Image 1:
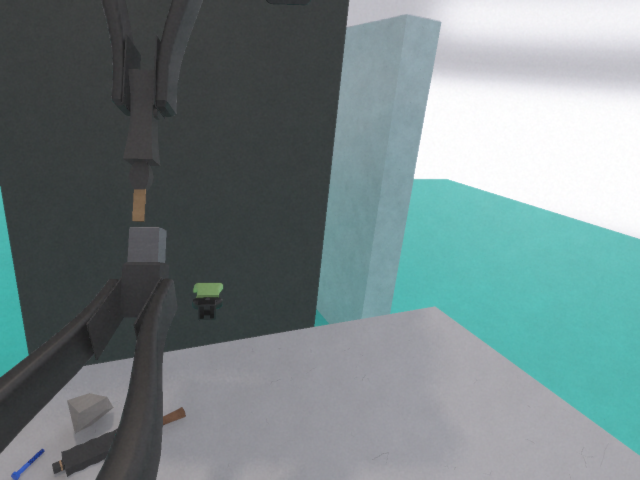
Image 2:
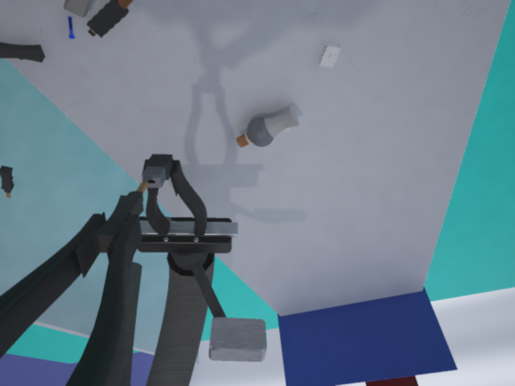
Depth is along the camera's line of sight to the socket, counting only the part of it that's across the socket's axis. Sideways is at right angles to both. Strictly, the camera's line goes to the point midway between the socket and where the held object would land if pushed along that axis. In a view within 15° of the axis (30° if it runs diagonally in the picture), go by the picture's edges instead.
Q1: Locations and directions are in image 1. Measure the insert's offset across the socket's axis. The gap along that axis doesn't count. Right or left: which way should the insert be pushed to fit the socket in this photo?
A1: It should be pushed to the right.
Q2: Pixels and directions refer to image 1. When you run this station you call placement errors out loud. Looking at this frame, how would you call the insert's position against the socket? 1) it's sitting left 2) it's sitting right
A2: 1
